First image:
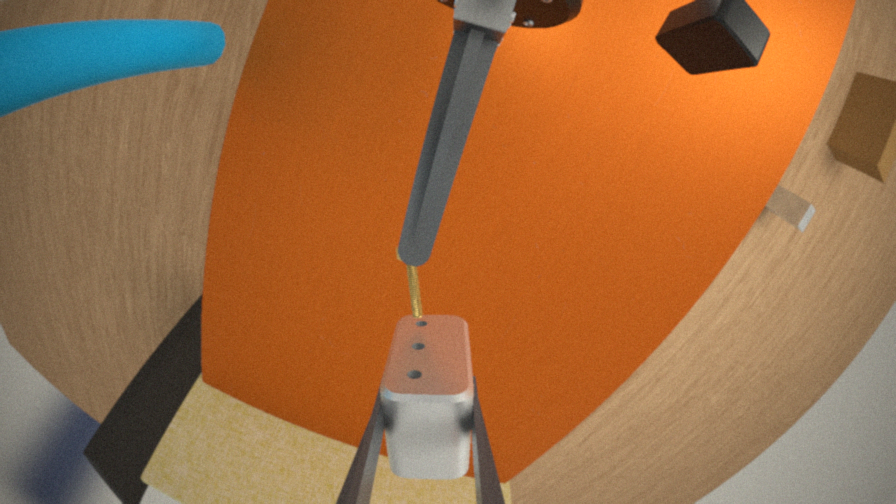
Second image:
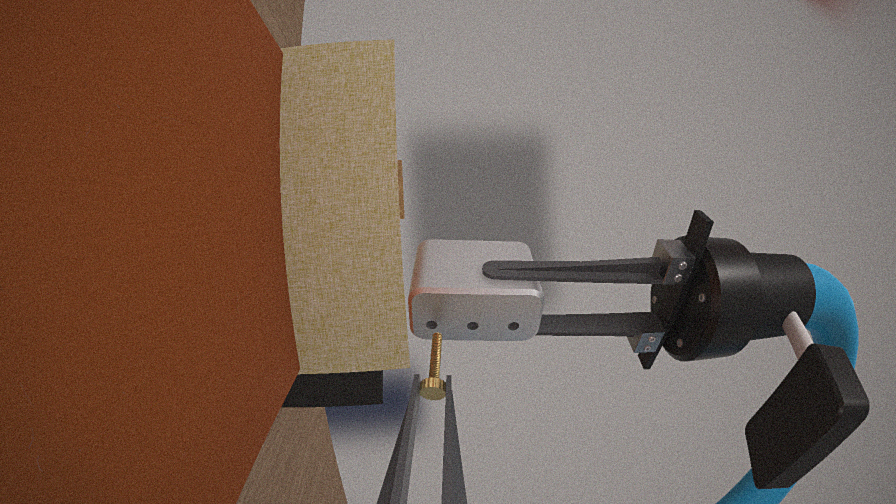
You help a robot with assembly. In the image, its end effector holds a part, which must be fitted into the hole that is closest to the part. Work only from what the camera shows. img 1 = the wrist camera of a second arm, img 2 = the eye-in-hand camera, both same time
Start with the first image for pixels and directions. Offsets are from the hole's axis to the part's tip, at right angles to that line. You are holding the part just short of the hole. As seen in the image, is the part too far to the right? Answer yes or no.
No
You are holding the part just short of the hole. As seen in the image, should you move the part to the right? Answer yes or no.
Yes
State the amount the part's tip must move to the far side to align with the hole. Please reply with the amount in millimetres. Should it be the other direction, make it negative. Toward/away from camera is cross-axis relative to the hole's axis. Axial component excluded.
3.1
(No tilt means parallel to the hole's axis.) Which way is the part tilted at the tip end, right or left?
Right
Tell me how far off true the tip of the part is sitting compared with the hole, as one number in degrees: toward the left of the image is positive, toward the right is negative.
-5°
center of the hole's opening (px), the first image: [421, 323]
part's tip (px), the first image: [417, 315]
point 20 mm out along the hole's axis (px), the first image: [420, 285]
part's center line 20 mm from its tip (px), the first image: [412, 276]
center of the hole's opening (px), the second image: [431, 324]
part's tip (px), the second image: [437, 335]
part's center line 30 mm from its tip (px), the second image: [433, 386]
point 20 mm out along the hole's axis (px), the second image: [429, 353]
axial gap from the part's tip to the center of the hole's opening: 5.9 mm
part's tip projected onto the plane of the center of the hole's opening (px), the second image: [437, 327]
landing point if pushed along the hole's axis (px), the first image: [418, 326]
